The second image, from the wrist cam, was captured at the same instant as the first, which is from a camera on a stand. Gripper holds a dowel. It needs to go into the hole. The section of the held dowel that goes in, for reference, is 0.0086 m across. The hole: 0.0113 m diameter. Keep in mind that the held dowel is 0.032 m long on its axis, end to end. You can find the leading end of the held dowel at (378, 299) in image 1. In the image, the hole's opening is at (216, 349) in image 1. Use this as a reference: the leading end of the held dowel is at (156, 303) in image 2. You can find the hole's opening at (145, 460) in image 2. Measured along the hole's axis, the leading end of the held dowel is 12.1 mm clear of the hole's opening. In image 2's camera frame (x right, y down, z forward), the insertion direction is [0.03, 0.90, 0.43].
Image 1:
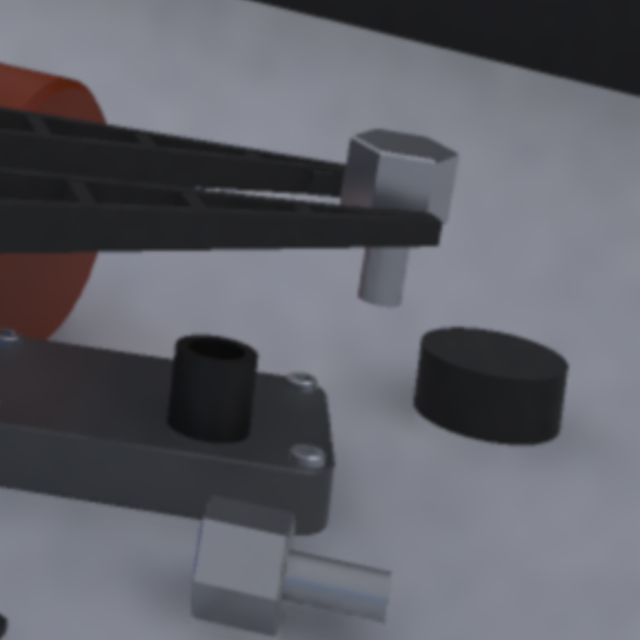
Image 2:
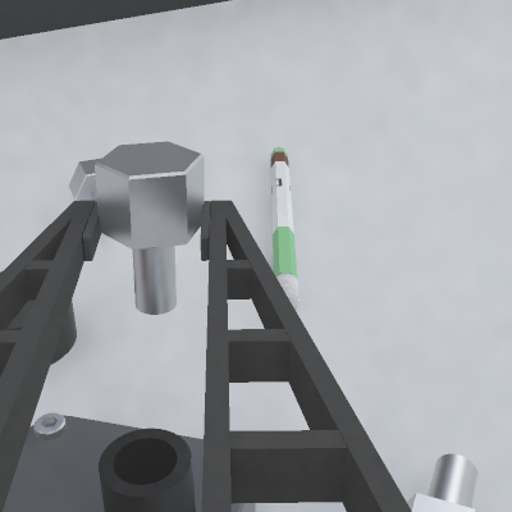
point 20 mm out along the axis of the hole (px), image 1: (227, 251)
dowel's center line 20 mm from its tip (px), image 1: (395, 203)
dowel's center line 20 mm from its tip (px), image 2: (152, 216)
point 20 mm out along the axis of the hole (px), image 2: (135, 368)
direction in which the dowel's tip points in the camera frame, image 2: [-0.01, 0.92, 0.40]
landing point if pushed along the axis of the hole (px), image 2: (160, 351)
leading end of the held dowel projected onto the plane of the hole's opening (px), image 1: (371, 357)
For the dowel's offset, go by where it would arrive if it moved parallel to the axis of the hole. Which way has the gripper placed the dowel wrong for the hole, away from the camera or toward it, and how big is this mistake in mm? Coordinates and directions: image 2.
Away from the camera, 31 mm.
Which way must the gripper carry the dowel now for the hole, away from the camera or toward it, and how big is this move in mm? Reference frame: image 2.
Toward the camera, 31 mm.
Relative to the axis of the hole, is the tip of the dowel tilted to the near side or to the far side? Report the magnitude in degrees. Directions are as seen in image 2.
1° to the near side
